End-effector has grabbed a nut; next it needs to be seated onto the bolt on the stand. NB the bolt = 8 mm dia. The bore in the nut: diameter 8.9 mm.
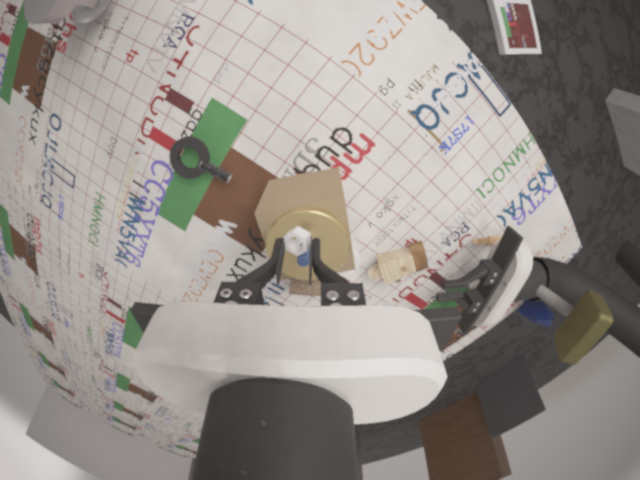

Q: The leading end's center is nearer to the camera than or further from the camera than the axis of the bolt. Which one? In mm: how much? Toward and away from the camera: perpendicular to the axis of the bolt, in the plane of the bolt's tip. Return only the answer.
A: 24.6 mm nearer
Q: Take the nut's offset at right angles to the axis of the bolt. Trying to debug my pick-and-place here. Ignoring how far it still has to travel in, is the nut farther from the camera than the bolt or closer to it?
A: Closer
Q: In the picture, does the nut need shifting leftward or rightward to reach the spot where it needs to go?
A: It needs shifting rightward.
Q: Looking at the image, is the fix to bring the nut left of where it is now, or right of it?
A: The fix is to bring it right.
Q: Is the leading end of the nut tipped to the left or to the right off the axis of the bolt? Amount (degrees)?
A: 20° right
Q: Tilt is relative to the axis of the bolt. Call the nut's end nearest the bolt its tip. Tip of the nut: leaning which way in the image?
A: Right
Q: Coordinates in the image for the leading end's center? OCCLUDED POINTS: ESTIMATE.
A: (300, 238)
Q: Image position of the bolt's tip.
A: (303, 262)
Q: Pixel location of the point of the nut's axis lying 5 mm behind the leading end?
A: (296, 242)
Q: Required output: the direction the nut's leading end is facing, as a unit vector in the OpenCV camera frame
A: [0.33, -0.47, 0.82]
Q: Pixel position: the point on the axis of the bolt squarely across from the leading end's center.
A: (302, 272)
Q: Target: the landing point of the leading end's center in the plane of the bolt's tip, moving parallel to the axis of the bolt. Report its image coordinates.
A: (301, 228)
